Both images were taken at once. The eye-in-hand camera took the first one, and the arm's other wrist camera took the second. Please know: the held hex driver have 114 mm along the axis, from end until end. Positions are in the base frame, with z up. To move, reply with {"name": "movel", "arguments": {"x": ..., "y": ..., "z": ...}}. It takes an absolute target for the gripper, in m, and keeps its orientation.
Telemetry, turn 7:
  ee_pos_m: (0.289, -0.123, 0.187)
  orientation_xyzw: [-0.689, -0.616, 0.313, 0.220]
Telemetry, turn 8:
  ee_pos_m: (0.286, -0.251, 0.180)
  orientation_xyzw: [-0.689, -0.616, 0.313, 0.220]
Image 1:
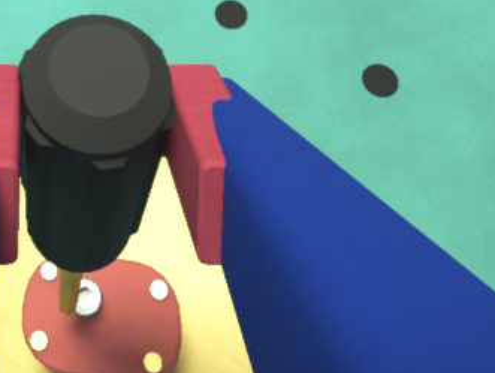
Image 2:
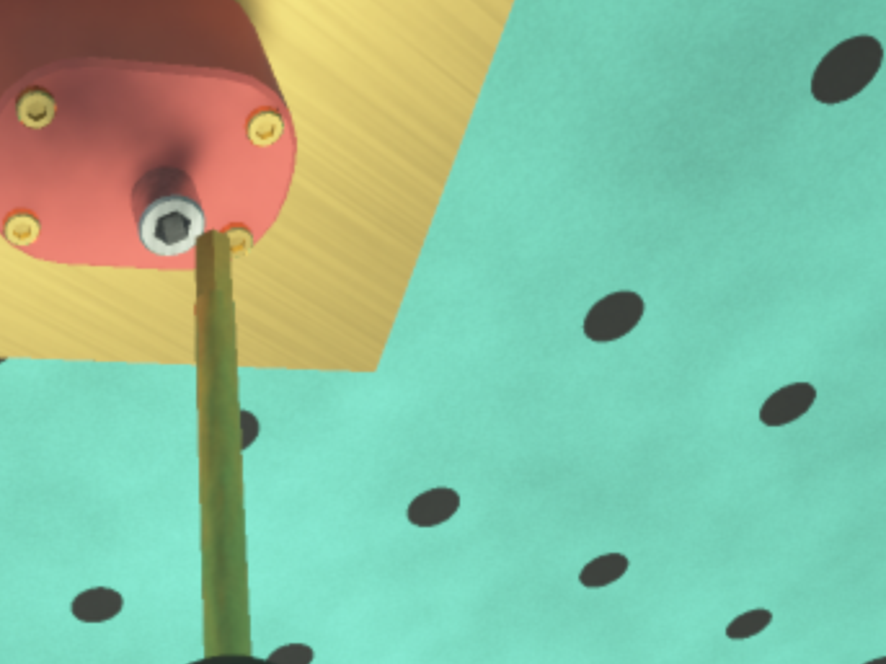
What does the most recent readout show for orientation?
[-0.689, -0.616, 0.313, 0.220]
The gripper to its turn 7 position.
{"name": "movel", "arguments": {"x": 0.289, "y": -0.123, "z": 0.187}}
